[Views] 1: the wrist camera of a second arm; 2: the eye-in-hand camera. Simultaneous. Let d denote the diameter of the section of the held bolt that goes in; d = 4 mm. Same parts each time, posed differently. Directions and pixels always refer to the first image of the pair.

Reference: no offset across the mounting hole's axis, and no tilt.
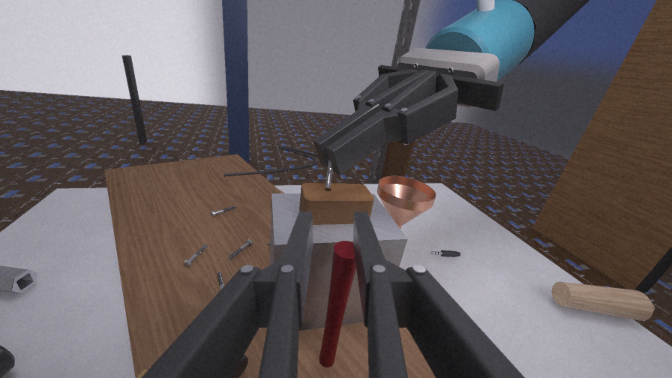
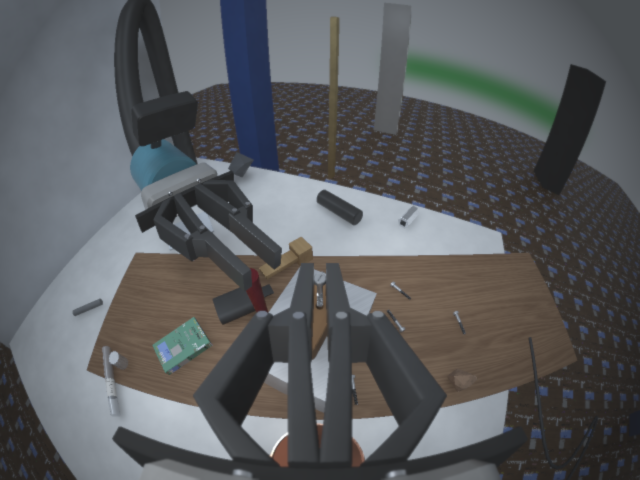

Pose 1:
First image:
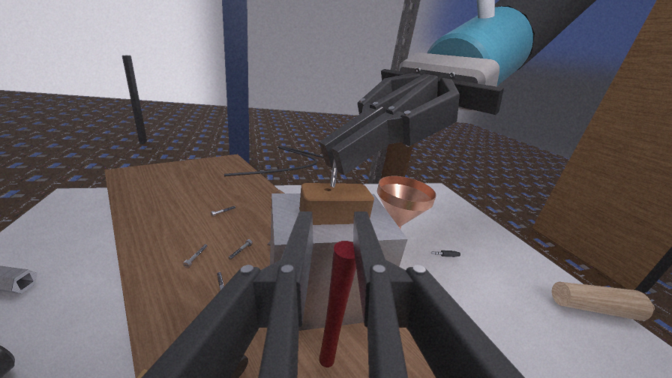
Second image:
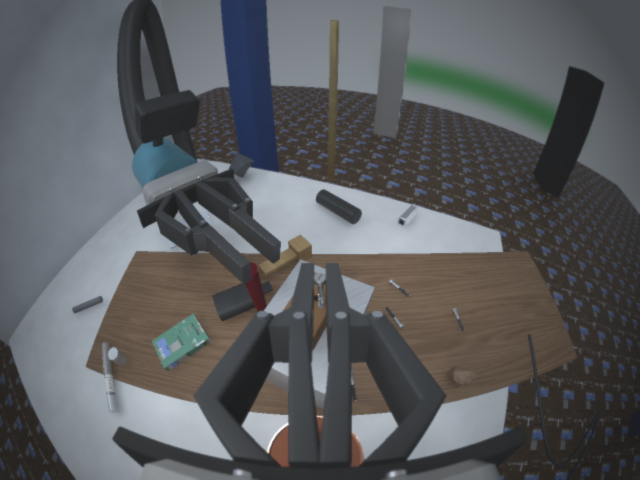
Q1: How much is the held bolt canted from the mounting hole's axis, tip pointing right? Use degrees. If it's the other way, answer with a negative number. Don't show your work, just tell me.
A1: 0
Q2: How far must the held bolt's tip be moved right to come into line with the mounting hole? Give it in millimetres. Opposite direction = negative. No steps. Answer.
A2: -3.6
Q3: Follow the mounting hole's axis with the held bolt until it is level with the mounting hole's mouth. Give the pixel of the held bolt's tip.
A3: (332, 186)

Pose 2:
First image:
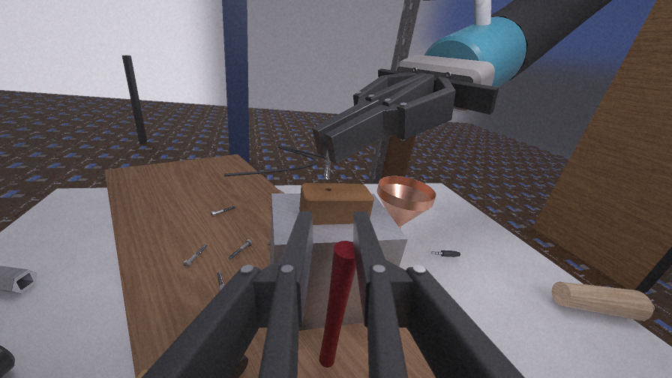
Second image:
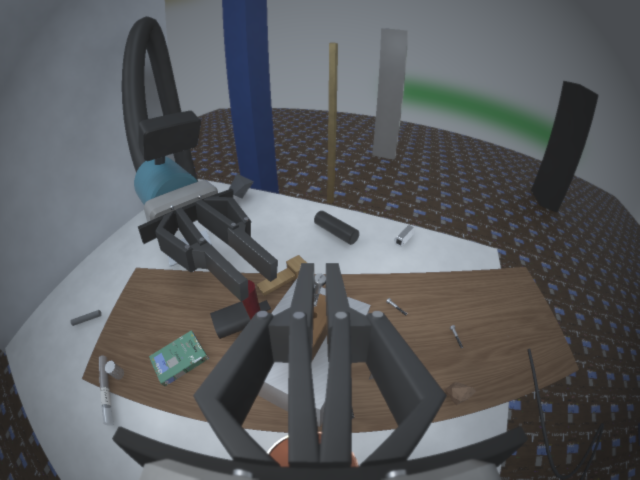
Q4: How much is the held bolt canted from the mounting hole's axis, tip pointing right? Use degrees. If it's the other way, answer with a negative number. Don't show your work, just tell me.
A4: 1
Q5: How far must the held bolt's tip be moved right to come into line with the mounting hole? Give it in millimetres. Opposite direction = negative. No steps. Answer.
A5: 1.9
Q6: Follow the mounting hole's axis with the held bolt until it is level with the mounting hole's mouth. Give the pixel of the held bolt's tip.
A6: (325, 189)
